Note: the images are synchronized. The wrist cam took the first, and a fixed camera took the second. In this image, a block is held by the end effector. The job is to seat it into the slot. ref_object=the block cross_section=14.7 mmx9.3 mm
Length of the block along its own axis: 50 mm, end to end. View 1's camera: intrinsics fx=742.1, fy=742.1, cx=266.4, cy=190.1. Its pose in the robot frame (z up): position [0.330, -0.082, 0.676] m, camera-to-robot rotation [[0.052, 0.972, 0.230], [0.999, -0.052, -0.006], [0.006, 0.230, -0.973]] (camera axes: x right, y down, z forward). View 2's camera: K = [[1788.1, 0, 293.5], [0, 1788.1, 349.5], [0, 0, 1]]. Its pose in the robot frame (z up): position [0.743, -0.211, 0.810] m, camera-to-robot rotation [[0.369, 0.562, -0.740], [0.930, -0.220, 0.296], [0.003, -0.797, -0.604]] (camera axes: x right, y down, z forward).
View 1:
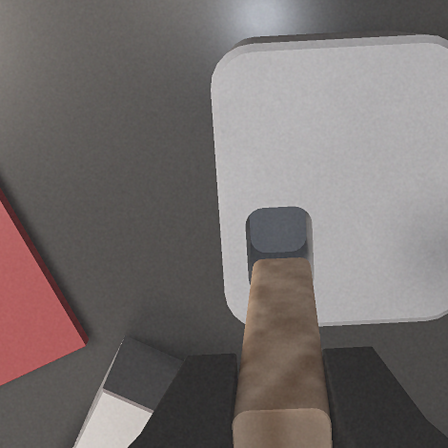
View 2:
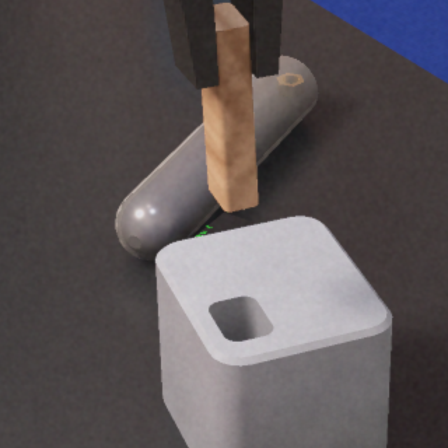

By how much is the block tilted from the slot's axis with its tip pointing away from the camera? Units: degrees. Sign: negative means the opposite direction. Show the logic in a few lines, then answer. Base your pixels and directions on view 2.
If it were straight, the block would be seen about 58° from end-on
It's seen about 59° from end-on
Its rear end leans 59 - 58 = 1° away from the camera, so its tip points towards the camera
So: -1
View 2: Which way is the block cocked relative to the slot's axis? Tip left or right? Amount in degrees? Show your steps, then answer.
Tip at (233, 196)
50 mm back along its center line: (222, 16)
If it were straight, that would be at (229, 19)
The difference has a component of 7.4 px left
At about 4.16 px/mm, that's 7.4 / 4.16 = 1.8 mm
Its rear end leans asin(1.8 / 50) = 2° that way, so its tip points right
So: 2 deg right
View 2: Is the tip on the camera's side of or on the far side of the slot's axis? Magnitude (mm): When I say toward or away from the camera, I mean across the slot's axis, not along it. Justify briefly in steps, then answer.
View 2: tip at (233, 196), slot at (240, 318)
View 1: tip at (283, 302), slot at (280, 251)
Let g be the gap along the axis, d the offset away from view 2's camera, and s the offset to the right in view 2
s ≈ -1.3 mm
In view 2 it looks 31.5 mm out along the axis: 0.81 g + 0.59 d = 31.5
In view 1 it looks 8.1 mm out along the axis: 0.31 g - 0.89 d + 0.34 s = 8.1
Solving: g = 36.6 mm, d = 3.1 mm
So: 3.1 mm to the far side
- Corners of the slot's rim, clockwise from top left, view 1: (244, 208), (311, 205), (314, 293), (249, 296)
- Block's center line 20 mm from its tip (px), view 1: (283, 352)
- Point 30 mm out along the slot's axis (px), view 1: (284, 305)
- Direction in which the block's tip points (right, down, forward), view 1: [0.02, -0.19, 0.98]
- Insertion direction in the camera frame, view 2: [0.00, 0.80, 0.60]
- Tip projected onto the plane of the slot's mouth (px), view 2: (235, 311)
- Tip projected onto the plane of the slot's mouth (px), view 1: (278, 236)
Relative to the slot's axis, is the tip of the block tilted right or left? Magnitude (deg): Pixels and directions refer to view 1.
1 deg right
